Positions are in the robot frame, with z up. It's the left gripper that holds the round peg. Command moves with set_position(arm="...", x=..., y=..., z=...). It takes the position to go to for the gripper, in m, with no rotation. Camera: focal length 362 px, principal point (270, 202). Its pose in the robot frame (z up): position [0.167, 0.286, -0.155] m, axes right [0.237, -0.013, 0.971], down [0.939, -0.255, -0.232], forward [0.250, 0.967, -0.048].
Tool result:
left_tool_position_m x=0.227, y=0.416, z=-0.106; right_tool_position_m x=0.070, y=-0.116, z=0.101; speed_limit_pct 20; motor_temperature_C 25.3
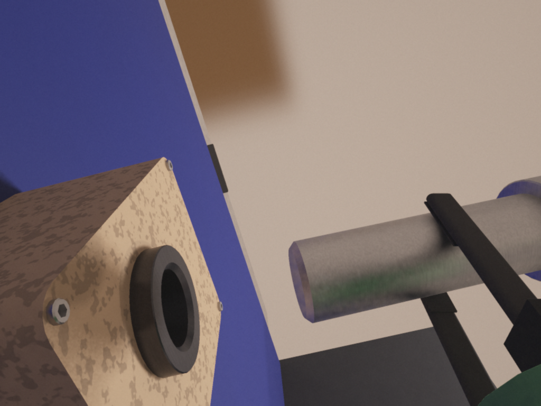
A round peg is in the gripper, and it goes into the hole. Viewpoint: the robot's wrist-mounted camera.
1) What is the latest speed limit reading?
20%

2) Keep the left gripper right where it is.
set_position(arm="left", x=0.227, y=0.416, z=-0.106)

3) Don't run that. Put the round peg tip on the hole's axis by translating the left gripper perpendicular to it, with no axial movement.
set_position(arm="left", x=0.229, y=0.422, z=-0.106)
